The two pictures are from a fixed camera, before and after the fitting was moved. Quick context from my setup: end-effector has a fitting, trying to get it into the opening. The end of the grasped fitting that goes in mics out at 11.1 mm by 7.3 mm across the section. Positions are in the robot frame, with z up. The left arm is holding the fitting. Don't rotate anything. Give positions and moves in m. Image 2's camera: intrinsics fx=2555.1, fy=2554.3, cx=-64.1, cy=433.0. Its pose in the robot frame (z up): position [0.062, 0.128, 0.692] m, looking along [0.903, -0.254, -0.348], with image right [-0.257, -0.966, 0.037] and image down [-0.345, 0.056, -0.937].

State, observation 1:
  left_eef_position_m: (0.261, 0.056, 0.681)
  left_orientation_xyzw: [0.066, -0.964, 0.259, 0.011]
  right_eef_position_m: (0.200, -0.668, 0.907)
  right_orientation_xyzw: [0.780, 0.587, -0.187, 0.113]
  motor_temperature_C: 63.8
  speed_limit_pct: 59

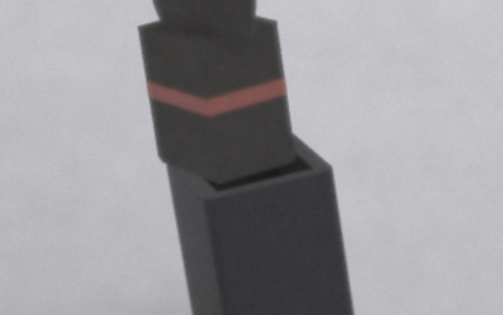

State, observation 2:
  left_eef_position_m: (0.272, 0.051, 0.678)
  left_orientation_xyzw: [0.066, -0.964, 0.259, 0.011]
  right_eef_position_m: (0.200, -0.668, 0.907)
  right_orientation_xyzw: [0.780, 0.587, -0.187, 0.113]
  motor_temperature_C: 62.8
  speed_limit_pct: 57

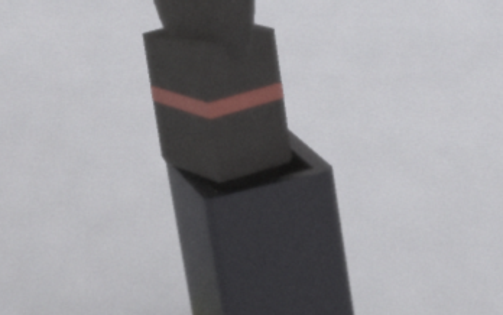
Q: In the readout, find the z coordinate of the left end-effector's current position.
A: 0.678 m

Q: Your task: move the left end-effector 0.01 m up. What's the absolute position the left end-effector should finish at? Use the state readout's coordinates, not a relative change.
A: (0.272, 0.051, 0.688)
